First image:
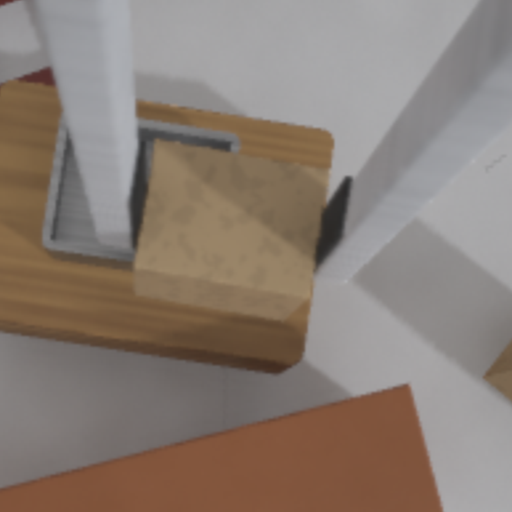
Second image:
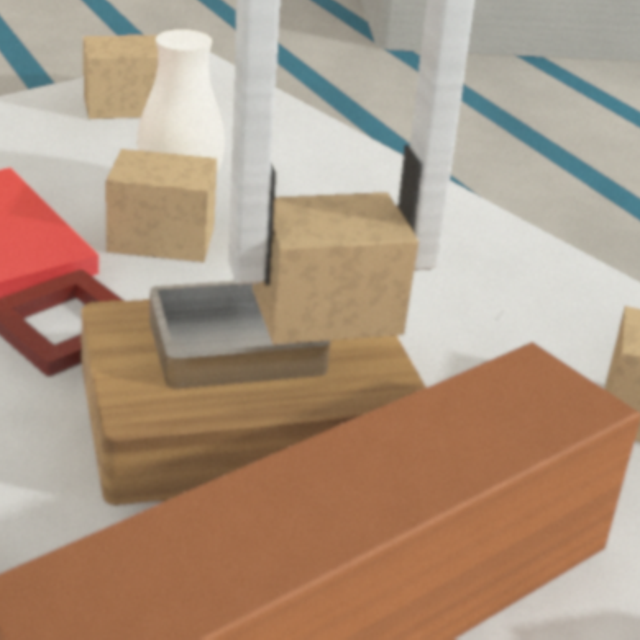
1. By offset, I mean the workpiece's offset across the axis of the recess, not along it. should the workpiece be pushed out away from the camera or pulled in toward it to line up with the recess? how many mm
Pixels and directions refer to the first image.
pushed out away from the camera, 12.1 mm

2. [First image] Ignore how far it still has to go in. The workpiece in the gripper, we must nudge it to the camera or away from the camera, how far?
Away from the camera, 12.1 mm.

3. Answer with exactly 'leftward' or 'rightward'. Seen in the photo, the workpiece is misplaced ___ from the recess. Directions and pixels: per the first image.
rightward
